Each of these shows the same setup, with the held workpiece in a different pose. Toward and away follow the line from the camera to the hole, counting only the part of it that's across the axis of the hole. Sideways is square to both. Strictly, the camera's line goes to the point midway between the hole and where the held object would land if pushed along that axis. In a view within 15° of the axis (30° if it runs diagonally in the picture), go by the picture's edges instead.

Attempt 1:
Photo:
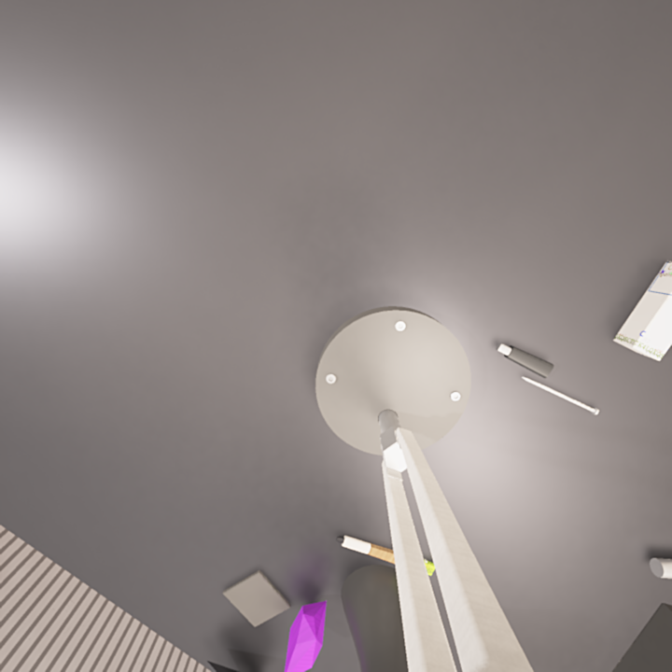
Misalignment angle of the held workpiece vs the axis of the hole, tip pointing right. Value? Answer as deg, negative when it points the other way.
0
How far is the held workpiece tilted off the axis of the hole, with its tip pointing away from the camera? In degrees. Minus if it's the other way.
0
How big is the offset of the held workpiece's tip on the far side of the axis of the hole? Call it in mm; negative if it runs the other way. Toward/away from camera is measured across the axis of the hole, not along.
0.0
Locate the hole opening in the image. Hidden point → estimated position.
[387, 418]
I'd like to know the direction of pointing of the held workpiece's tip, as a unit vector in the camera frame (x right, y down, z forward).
[0.00, -0.25, 0.97]
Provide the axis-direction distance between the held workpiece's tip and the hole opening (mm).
0.2

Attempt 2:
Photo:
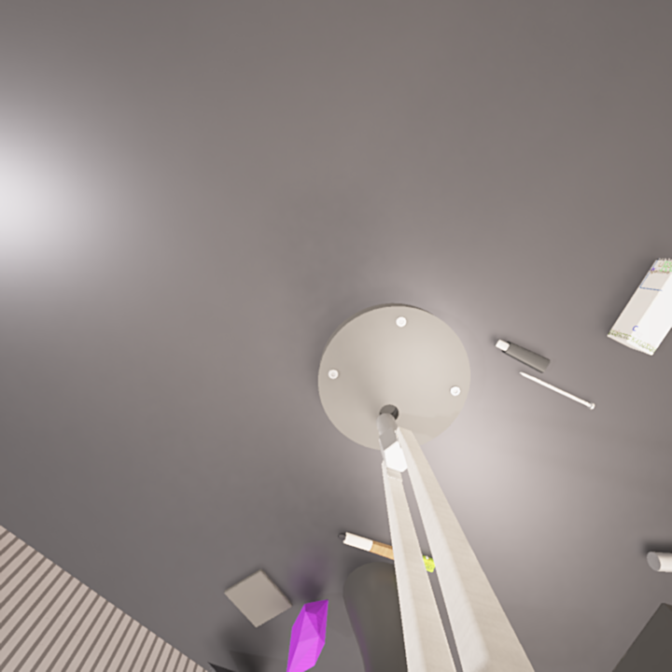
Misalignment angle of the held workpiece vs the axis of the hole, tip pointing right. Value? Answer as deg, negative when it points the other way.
-2
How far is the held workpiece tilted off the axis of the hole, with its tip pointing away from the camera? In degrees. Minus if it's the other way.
2
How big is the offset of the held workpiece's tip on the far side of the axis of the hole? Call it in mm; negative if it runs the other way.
2.2
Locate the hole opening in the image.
[389, 413]
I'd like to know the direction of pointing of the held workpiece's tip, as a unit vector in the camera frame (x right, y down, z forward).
[-0.04, -0.19, 0.98]
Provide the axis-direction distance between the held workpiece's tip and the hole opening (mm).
4.0

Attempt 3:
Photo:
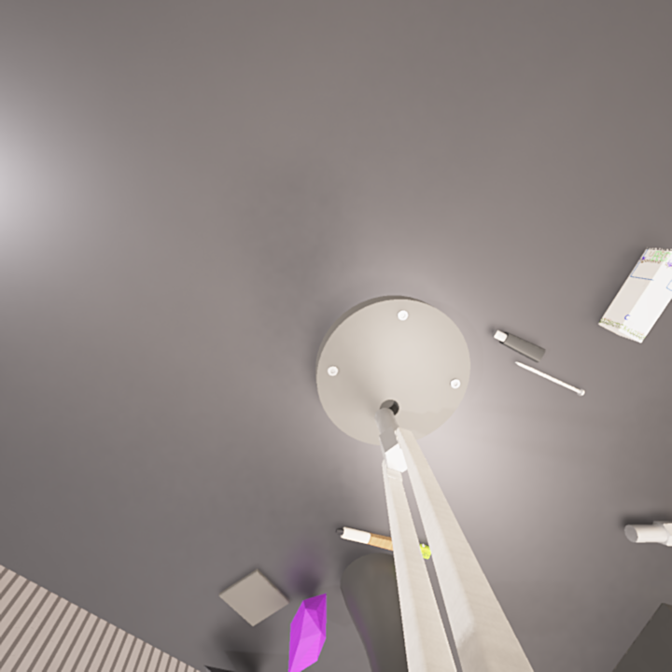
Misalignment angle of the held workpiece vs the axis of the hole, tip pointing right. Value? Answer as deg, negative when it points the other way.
2
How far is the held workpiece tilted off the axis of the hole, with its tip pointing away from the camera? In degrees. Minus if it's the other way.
0
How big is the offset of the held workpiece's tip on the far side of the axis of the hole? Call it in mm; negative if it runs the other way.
2.6
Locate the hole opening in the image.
[389, 408]
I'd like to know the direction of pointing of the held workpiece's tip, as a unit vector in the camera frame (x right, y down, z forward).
[-0.08, -0.30, 0.95]
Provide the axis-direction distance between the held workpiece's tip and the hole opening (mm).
0.3

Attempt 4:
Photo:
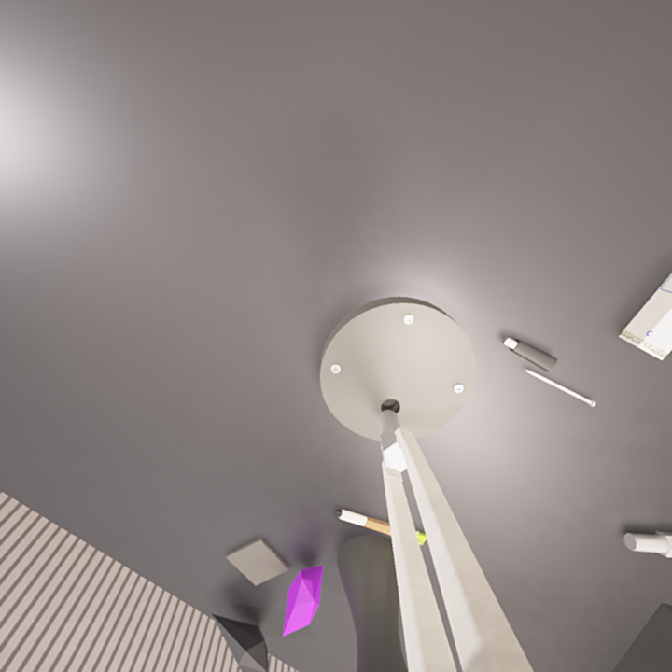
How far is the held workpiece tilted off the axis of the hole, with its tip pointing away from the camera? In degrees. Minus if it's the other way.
7
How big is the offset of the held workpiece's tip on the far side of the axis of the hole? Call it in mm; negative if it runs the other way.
3.6
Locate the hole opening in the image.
[390, 407]
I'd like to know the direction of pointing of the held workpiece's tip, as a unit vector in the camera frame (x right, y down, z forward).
[0.00, -0.25, 0.97]
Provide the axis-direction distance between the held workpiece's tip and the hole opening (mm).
4.5

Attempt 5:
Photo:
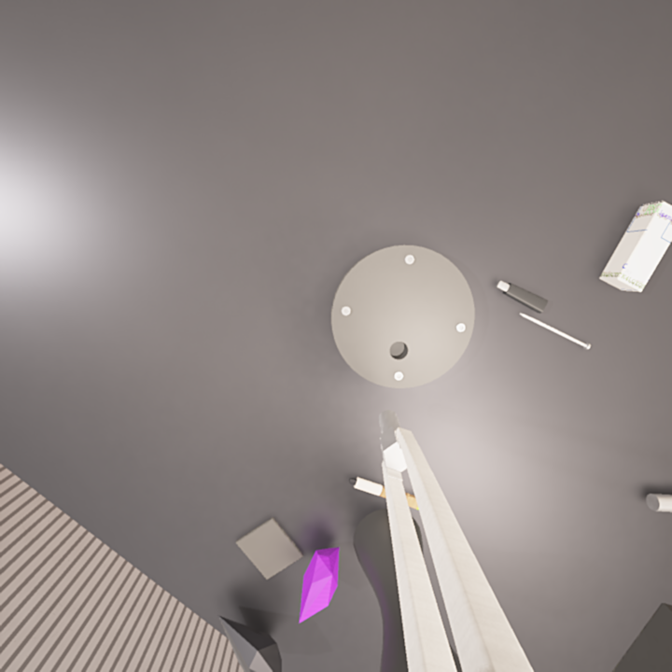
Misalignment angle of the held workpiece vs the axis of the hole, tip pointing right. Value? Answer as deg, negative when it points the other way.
2
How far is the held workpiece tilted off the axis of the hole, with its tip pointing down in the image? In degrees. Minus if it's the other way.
-5
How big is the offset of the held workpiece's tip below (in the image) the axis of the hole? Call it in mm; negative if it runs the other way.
33.1
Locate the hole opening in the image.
[398, 350]
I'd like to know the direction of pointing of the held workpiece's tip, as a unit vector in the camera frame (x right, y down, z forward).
[0.00, -0.25, 0.97]
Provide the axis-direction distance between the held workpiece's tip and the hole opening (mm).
20.3

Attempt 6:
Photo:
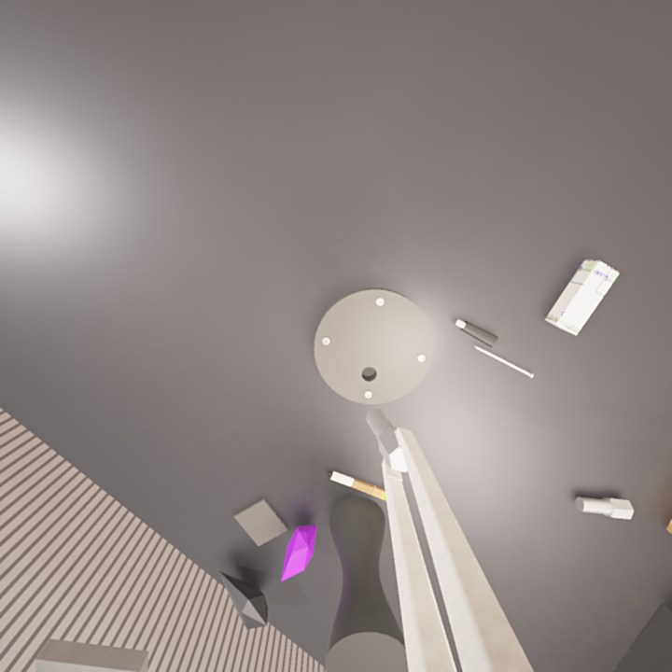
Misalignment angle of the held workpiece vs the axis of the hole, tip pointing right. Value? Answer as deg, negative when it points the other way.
-13
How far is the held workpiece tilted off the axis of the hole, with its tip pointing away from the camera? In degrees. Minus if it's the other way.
-7
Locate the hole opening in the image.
[369, 374]
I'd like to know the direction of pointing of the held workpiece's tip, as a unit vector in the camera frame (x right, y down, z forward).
[-0.25, -0.30, 0.92]
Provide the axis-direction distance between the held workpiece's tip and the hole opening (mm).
64.5

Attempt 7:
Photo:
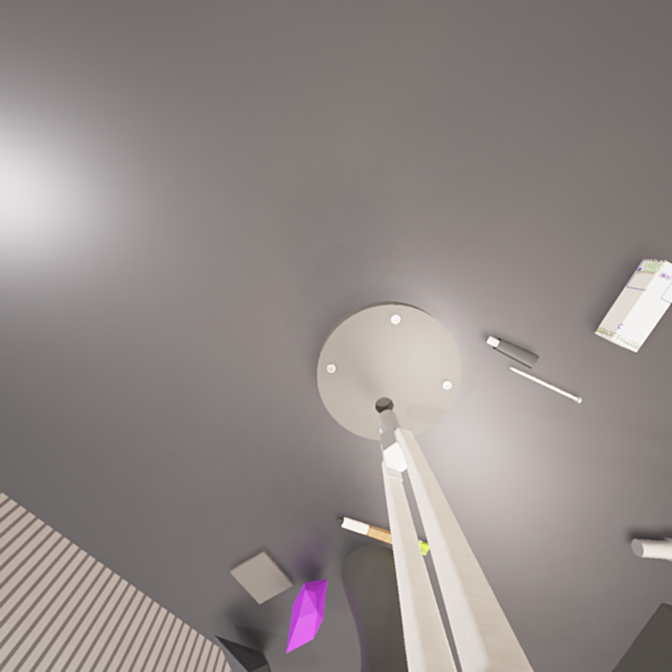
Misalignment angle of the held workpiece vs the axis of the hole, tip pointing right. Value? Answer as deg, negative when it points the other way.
0
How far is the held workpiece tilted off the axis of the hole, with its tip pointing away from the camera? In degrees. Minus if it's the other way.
0
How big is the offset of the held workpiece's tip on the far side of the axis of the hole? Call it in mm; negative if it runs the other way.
0.0
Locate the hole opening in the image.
[384, 405]
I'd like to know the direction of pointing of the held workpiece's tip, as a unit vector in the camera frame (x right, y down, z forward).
[0.00, -0.25, 0.97]
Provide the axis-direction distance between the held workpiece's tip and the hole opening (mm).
16.1

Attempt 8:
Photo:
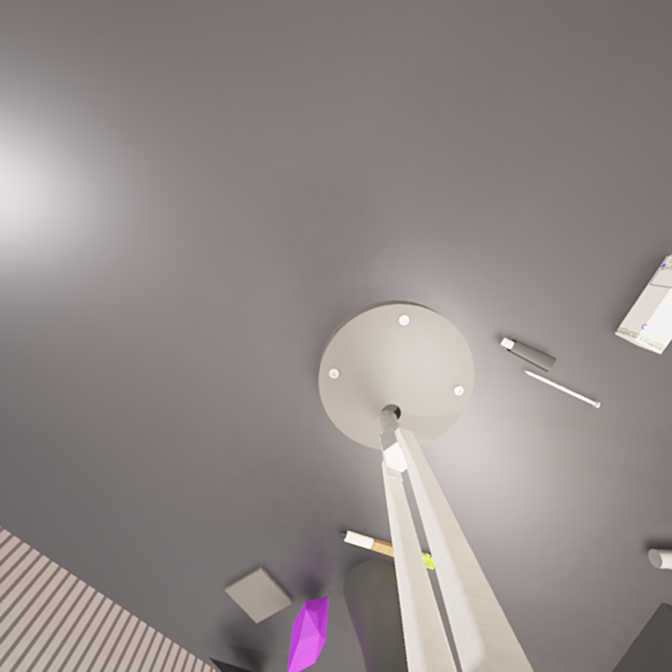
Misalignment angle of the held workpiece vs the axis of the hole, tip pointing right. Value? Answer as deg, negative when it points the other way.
0
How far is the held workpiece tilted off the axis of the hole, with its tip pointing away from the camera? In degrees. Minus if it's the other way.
1
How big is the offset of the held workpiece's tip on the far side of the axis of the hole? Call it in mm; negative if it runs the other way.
2.4
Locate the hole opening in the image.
[391, 413]
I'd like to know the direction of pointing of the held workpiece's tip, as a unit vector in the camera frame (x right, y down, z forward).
[-0.02, -0.25, 0.97]
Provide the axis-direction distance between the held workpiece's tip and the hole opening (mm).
0.2
